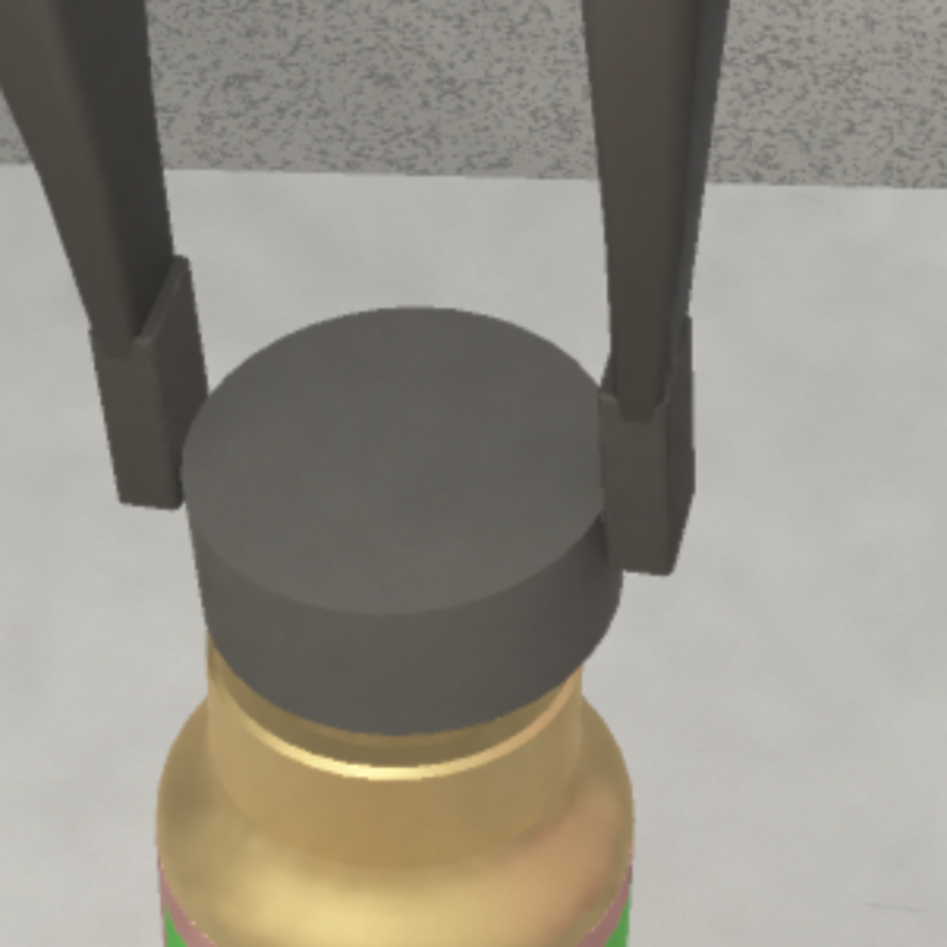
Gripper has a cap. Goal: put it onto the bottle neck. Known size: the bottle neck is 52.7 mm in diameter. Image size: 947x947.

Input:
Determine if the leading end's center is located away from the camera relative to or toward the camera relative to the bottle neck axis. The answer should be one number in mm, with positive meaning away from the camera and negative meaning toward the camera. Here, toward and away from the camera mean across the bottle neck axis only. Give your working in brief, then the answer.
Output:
Leading end at [411, 575], bottle neck at [394, 634]
Gap along the axis ≈ 13.4 mm
Pushed straight on, it lands at [411, 646]
Its miss has a component of 11.3 px toward the camera
Scale that way ≈ 5.08 px/mm
Offset = 11.3 / 5.08 = 2.2 mm
Answer: -2.2

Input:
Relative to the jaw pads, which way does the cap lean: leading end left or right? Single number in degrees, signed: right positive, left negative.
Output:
0

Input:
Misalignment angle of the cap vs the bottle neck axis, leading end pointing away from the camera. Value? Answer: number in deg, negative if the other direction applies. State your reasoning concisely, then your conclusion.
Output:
If it were straight, the cap would be seen about 47° from end-on
It's seen about 44° from end-on
Its tail end leans 47 - 44 = 3° toward the camera, so its leading end points away from the camera
Answer: 3

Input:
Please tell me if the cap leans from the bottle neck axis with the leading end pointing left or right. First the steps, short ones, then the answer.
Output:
Leading end at [411, 575]
20 mm back along its center line: [400, 470]
If it were straight, that would be at [411, 465]
The difference has a component of 10.7 px left
At about 7.56 px/mm, that's 10.7 / 7.56 = 1.4 mm
Its tail end leans asin(1.4 / 20) = 4° that way, so its leading end points right
Answer: right

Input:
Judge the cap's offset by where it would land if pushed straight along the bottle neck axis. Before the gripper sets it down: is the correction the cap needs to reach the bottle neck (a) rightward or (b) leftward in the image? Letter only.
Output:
b

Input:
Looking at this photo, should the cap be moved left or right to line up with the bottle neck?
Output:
It should be moved left.
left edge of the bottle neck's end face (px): [213, 634]
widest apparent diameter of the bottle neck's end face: 361 px
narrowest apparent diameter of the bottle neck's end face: 254 px
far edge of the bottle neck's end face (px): [394, 512]
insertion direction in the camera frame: [0.01, 0.79, 0.62]
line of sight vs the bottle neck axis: 46°
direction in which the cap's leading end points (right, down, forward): [0.08, 0.75, 0.65]
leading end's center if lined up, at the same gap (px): [394, 564]
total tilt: 5°
